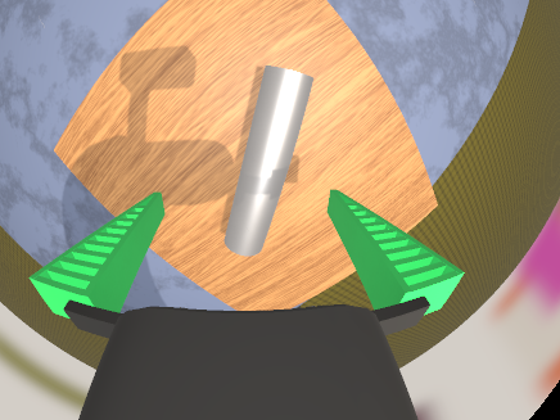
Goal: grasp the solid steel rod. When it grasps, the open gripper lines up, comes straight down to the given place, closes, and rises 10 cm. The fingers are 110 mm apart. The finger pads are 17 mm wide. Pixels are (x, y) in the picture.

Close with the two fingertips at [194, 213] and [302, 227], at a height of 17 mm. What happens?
It swings in the fingers, since they grip too far from its center of mass.
